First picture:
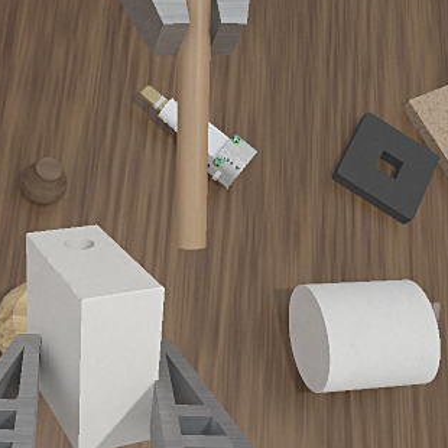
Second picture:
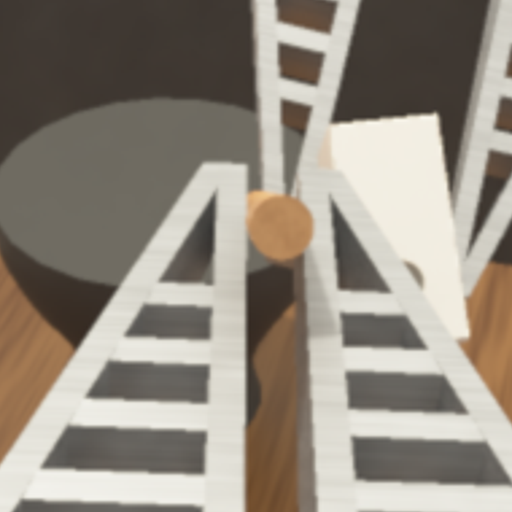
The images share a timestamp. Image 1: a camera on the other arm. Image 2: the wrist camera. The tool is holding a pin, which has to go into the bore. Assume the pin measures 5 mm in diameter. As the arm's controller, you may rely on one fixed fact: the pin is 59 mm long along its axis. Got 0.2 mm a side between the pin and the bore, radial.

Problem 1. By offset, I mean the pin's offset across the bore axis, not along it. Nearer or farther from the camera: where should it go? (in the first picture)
farther
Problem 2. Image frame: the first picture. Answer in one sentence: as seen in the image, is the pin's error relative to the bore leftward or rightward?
Its error is rightward.
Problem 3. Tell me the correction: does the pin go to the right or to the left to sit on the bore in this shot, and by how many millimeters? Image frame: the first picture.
To the left, 18.6 millimeters
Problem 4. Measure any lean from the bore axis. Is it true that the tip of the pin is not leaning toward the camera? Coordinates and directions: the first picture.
No
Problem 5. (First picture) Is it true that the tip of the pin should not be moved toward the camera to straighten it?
Yes
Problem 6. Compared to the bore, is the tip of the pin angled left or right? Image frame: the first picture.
Right.
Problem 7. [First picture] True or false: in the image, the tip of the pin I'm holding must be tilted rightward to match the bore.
False
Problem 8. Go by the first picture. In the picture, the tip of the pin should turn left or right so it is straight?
left
